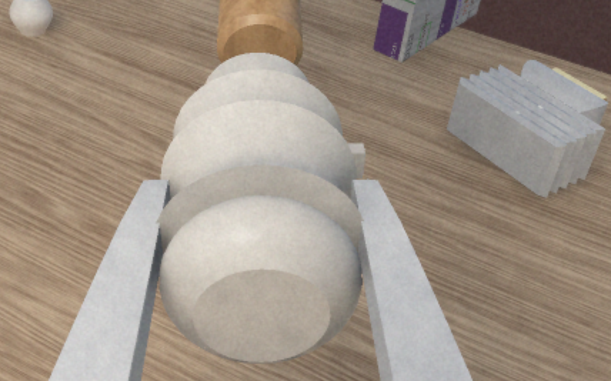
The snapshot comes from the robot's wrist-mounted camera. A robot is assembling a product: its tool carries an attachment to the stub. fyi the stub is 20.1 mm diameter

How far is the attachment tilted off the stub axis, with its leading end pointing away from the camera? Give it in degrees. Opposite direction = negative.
+8.7
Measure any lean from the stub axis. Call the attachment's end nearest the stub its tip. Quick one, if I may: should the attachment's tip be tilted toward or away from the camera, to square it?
Toward
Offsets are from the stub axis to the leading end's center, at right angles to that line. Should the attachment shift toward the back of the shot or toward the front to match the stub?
Toward the front
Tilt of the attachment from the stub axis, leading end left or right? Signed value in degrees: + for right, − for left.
-0.8
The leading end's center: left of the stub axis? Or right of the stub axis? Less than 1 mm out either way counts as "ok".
ok
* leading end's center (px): [257, 99]
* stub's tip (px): [259, 53]
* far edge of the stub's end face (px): [259, 81]
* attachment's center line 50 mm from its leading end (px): [260, 260]
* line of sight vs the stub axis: 38.9°
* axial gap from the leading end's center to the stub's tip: 13.7 mm
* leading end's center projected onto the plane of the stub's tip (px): [257, 60]
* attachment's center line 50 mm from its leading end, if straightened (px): [256, 288]
